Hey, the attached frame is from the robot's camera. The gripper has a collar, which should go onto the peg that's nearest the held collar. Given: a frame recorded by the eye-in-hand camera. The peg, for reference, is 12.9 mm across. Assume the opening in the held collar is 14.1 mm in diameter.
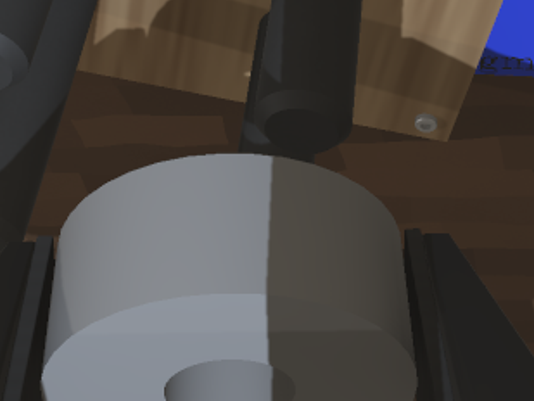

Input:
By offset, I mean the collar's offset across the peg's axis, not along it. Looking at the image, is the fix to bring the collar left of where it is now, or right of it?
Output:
The fix is to bring it right.
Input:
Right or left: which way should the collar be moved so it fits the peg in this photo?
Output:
right
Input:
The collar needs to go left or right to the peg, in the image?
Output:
Right
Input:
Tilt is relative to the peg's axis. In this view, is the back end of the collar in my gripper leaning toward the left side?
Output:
No
